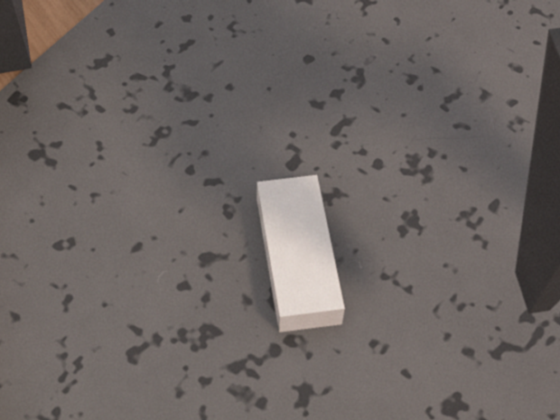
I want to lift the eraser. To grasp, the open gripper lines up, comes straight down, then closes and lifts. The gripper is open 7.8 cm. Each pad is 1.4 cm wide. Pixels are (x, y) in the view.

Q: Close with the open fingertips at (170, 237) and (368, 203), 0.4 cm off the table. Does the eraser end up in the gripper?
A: Yes.
